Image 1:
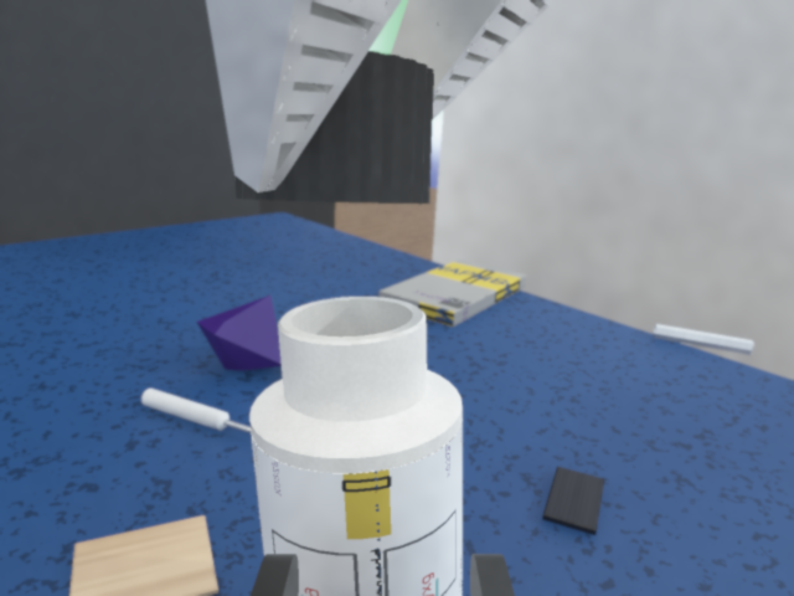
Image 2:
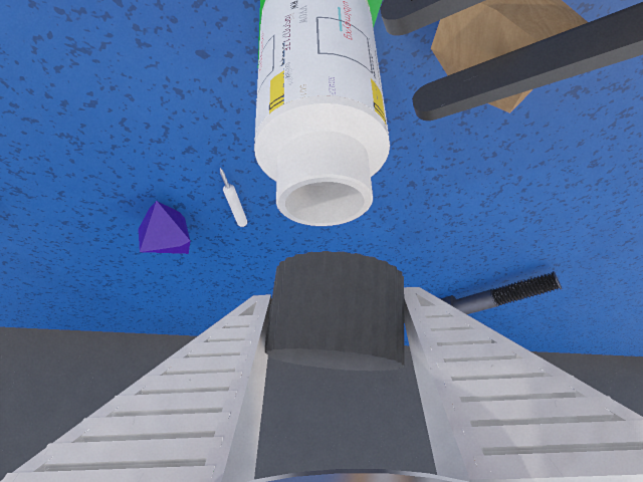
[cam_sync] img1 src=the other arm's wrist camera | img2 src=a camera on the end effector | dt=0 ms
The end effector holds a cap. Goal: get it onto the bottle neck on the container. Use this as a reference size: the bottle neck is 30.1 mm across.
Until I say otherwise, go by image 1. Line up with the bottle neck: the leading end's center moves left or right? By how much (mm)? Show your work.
Leading end at (333, 200), bottle neck at (352, 316)
Gap along the axis ≈ 23.9 mm
Pushed straight on, it lands at (340, 320)
Its miss has a component of 12.1 px left
Scale that way ≈ 4.94 px/mm
Offset = 12.1 / 4.94 = 2.4 mm
Answer: 2.4 mm right
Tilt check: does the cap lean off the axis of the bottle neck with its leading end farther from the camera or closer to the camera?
closer
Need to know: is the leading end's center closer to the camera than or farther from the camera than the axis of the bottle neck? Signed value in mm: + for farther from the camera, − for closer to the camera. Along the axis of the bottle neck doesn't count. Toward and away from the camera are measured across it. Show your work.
Image 1: leading end at (333, 200), bottle neck at (352, 316)
Image 2: leading end at (339, 276), bottle neck at (324, 204)
Let g be the gap along the axis, d the offset away from image 1's camera, and s the offset to the right in image 1
s ≈ -2.4 mm
In image 1 it looks 22.0 mm out along the axis: 0.95 g + 0.31 d = 22.0
In image 2 it looks 3.3 mm across the axis (right is positive): -0.86 d - 0.51 s = 3.3
Solving: g = 23.9 mm, d = -2.4 mm
Answer: -2.4
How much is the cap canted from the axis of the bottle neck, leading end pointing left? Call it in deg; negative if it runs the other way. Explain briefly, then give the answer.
Leading end at (333, 200)
10 mm back along its center line: (334, 146)
If it were straight, that would be at (330, 146)
The difference has a component of 3.6 px right
At about 5.4 px/mm, that's 3.6 / 5.4 = 0.7 mm
Its back end leans asin(0.7 / 10) = 4° that way, so its leading end points left
Answer: 4
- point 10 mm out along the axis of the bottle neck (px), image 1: (349, 268)
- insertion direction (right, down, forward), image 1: [0.03, 0.96, 0.28]
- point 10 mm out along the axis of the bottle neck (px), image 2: (326, 232)
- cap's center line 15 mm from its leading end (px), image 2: (335, 328)
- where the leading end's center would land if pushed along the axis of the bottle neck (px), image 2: (335, 205)
